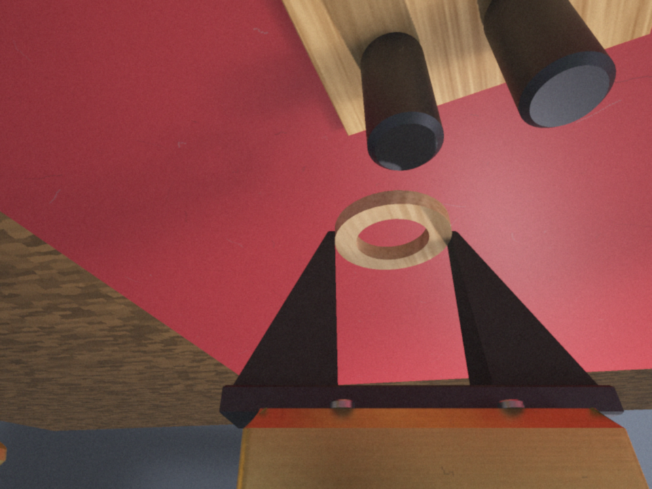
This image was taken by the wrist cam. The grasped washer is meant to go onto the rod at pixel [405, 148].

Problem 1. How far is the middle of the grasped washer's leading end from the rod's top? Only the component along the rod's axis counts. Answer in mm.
7 mm

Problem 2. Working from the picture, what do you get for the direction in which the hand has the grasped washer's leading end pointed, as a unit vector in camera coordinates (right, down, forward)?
[0.00, -0.83, 0.56]

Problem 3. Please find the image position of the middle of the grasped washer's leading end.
[390, 227]

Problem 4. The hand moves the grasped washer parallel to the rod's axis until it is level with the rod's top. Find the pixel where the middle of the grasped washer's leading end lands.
[388, 209]

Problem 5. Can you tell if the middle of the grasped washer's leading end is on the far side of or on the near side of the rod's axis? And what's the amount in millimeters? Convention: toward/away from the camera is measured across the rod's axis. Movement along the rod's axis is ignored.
25 mm to the far side

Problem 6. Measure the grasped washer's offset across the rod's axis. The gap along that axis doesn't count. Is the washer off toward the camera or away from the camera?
away from the camera

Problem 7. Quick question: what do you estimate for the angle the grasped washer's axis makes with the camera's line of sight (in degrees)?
54

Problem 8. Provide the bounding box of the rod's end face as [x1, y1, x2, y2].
[375, 123, 437, 170]

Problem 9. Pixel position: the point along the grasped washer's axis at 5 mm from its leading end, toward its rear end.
[392, 240]

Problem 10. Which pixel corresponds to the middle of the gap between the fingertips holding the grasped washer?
[391, 234]
